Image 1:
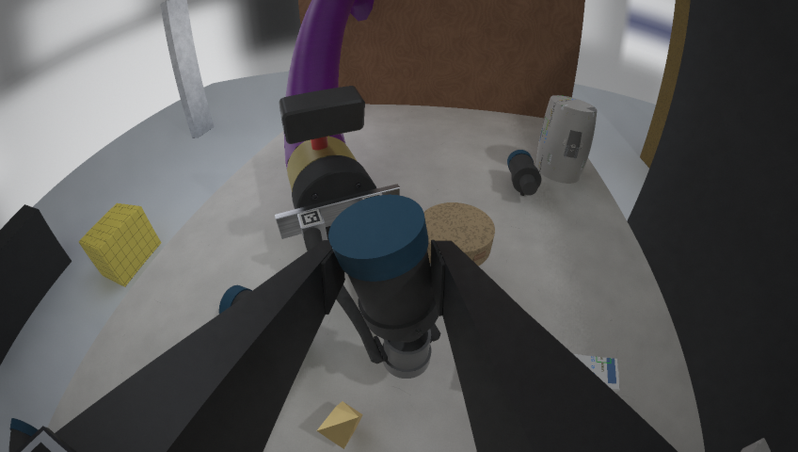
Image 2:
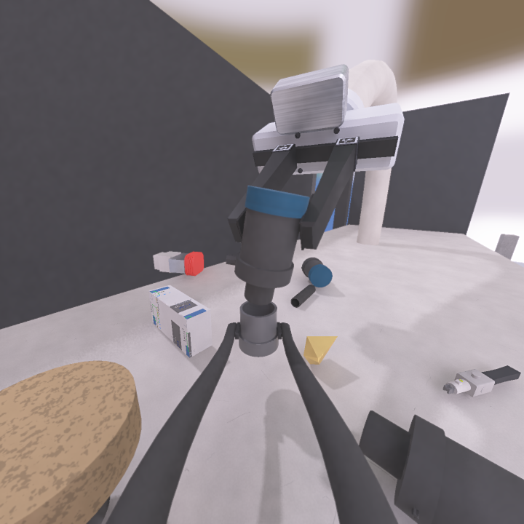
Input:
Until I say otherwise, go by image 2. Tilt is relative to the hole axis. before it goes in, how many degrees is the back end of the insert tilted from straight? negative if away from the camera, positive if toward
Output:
+4.3°
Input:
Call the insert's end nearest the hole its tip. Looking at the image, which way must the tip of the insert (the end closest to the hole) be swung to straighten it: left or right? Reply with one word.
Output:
right
